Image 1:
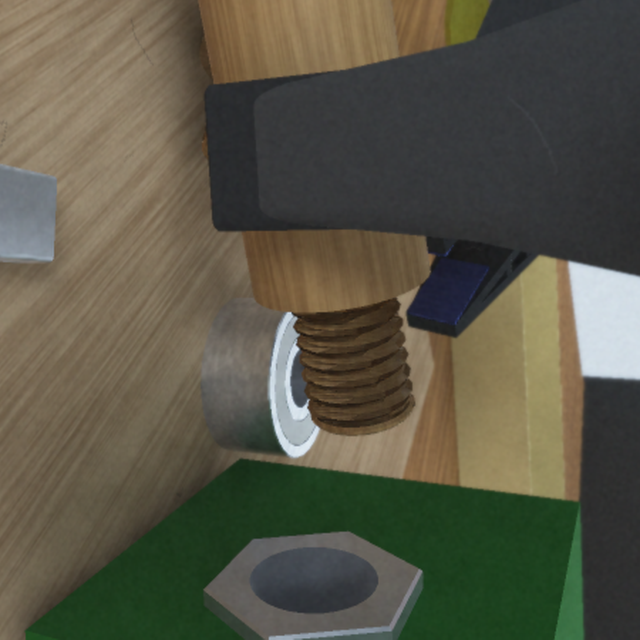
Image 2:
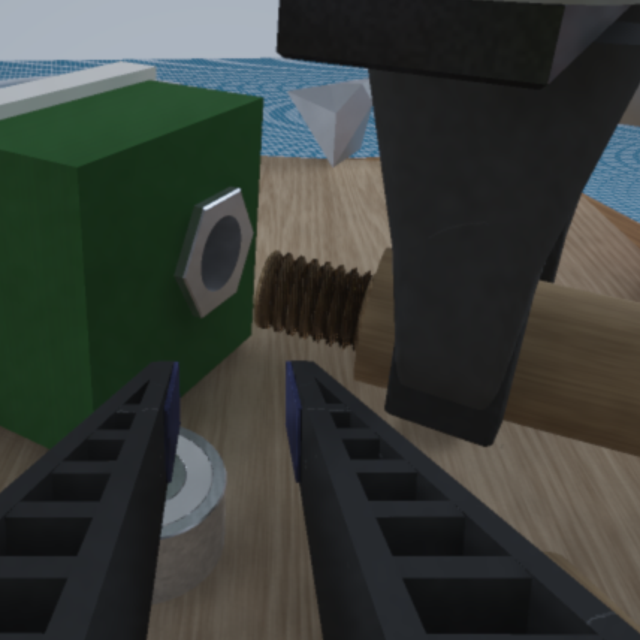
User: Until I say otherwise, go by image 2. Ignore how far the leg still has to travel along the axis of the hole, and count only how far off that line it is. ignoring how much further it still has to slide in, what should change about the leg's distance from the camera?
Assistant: make it farther
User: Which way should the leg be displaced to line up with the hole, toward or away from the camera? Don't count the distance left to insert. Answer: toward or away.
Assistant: away
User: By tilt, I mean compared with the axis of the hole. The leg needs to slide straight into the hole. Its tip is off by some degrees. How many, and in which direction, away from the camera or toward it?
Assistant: 10 degrees, toward the camera.
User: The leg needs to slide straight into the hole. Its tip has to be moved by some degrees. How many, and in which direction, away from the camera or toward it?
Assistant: 10 degrees, away from the camera.
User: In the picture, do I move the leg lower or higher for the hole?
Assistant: Move it higher in the picture.
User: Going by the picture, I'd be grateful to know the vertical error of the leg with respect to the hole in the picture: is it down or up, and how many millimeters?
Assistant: Down, 4 mm
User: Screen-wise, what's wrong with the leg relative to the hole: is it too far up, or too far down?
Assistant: It's too far down on the screen.
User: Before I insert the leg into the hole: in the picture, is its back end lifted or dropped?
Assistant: Lifted
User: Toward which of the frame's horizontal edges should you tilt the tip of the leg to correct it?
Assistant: Toward the top edge
